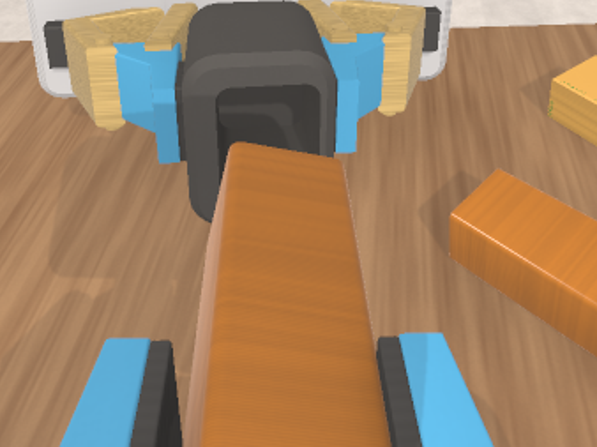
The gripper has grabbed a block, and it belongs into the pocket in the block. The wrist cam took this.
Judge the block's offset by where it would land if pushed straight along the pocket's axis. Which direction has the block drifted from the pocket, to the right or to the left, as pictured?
It has drifted to the left.

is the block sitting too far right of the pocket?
no

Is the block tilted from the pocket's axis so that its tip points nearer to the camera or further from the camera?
Nearer

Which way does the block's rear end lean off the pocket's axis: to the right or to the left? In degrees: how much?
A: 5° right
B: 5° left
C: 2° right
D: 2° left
B

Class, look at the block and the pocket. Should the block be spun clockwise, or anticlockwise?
anticlockwise

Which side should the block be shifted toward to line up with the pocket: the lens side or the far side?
the far side

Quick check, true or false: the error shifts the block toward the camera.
True

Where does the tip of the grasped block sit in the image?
[273, 206]

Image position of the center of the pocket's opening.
[269, 141]

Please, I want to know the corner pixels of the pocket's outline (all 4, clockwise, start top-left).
[214, 88], [321, 83], [318, 190], [220, 196]

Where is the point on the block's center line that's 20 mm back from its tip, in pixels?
[274, 299]

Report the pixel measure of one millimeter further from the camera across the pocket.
3.9

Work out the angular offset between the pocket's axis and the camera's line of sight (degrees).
33°

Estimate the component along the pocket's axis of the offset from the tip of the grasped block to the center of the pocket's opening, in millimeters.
29.8 mm

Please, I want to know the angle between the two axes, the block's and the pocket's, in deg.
5°
